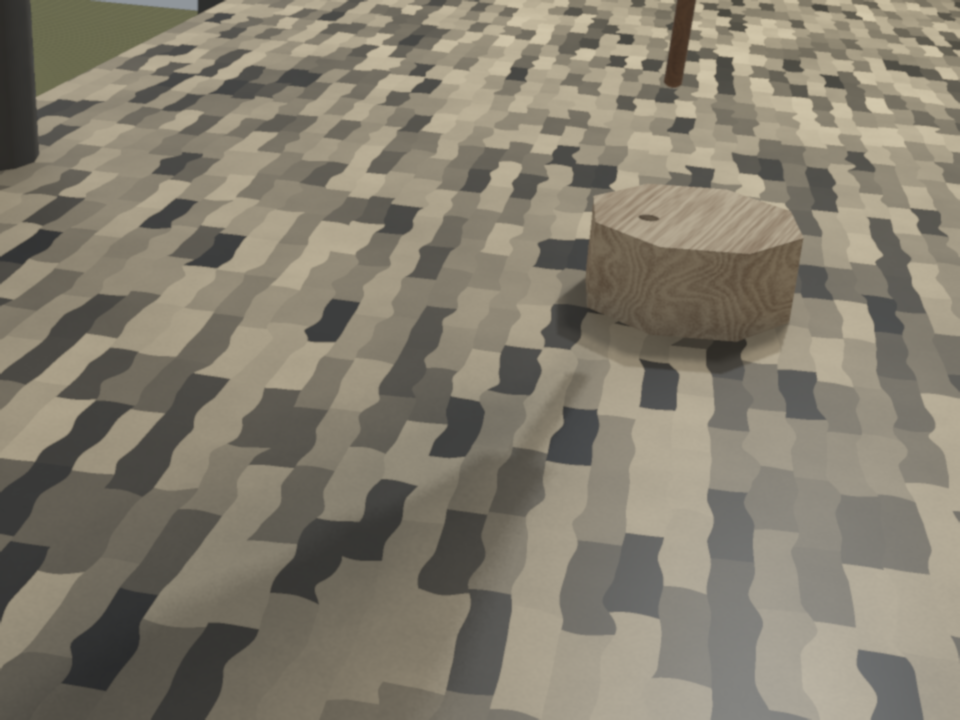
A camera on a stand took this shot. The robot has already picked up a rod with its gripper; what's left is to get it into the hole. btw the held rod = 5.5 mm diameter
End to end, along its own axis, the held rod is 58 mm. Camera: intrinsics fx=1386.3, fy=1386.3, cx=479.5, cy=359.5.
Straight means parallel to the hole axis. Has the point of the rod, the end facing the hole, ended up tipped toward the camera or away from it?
Away from it

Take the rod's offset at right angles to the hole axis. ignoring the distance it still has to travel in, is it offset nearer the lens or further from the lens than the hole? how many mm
further from the lens, 2.3 mm

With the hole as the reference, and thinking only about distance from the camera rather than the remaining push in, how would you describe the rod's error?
Further from the camera than the target

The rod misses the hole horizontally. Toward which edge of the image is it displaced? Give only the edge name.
right

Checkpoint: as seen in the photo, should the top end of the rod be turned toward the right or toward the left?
left
